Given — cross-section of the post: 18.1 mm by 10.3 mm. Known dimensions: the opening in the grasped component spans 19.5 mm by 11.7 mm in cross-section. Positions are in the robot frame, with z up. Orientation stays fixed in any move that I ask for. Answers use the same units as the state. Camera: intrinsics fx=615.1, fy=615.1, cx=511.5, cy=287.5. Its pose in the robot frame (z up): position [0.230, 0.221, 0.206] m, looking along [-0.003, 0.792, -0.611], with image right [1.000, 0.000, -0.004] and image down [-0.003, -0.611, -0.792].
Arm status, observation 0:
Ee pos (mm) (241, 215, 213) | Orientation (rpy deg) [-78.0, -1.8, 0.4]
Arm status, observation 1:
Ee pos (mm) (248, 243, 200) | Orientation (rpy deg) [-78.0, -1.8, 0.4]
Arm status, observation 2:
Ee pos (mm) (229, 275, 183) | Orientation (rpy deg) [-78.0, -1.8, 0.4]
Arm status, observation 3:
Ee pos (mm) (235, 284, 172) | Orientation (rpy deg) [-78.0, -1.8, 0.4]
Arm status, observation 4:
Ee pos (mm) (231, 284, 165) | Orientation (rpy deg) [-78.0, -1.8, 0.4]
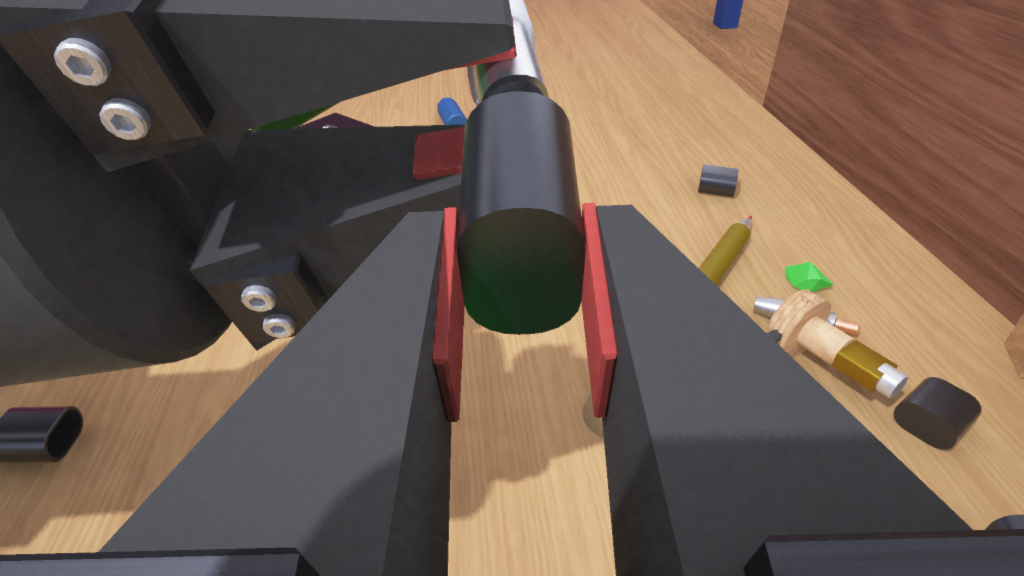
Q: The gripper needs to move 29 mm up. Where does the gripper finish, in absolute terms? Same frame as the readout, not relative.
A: (231, 284, 194)

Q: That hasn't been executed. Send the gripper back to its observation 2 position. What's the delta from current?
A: (-2, -9, 18)
